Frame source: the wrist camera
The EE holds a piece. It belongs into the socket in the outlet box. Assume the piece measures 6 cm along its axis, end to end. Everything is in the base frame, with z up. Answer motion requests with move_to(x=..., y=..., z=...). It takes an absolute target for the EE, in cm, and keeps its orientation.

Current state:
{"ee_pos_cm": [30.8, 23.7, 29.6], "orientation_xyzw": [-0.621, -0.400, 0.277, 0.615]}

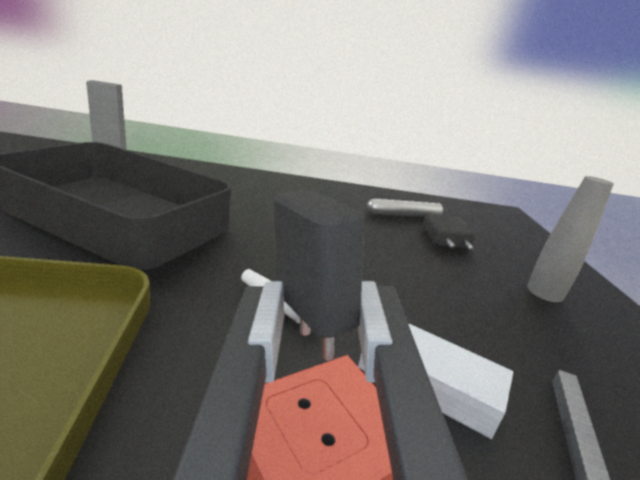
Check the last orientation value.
[-0.621, -0.400, 0.277, 0.615]
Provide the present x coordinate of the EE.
30.8 cm
